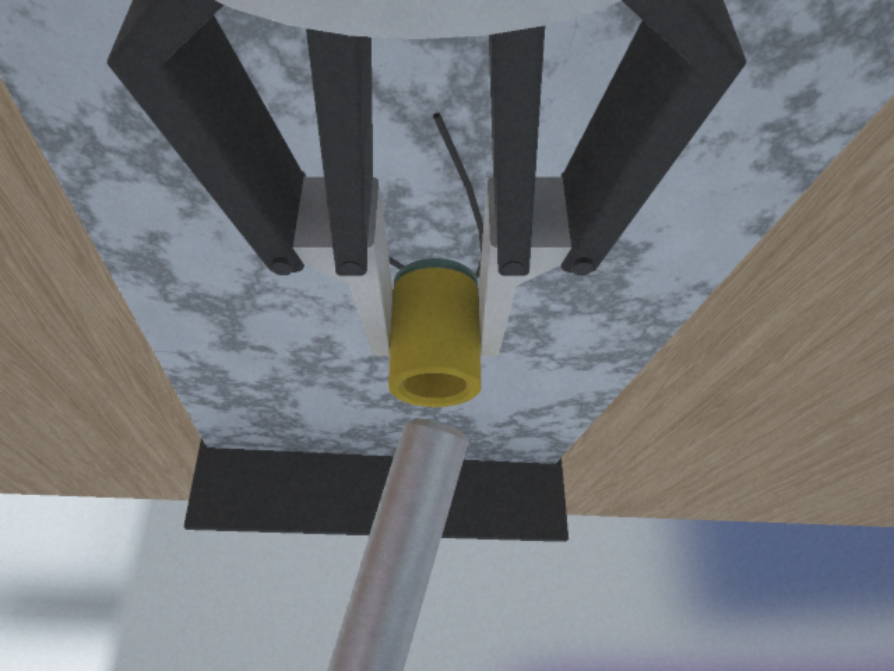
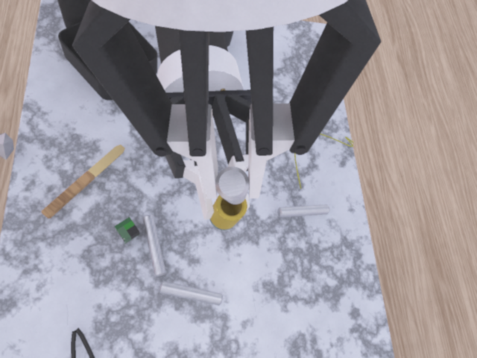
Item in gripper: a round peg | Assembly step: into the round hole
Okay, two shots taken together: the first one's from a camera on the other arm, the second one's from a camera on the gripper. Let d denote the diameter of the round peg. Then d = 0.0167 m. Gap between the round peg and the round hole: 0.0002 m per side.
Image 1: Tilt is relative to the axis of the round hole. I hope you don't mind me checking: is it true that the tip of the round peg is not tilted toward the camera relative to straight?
No

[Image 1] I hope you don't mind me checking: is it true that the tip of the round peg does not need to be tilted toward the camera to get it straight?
Yes

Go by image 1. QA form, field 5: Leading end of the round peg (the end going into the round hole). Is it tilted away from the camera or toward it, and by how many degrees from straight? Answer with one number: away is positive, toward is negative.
-14°

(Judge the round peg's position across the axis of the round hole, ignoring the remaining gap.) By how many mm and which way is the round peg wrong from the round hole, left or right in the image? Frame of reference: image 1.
1.0 mm right

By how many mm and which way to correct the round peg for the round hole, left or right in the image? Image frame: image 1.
1.0 mm left

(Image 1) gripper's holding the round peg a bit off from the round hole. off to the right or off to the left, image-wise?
to the right

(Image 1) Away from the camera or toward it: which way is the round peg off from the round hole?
toward

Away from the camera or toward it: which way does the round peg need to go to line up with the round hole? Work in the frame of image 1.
away

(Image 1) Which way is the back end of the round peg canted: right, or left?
It's canted left.

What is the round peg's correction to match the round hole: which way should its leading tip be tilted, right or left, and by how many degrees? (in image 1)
Left, 16 degrees
